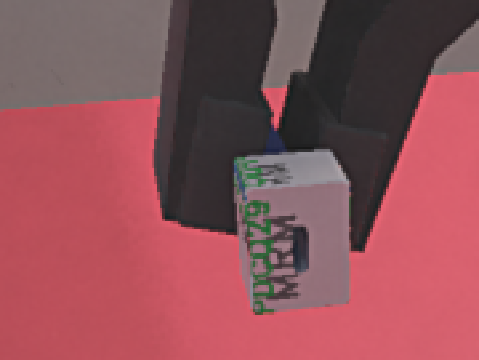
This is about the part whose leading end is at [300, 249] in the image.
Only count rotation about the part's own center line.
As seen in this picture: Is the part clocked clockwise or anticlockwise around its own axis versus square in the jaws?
Anticlockwise

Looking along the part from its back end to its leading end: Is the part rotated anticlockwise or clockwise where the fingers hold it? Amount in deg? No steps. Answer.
16° clockwise

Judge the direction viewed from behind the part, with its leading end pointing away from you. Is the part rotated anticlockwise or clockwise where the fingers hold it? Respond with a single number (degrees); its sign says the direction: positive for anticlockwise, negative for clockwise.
-16
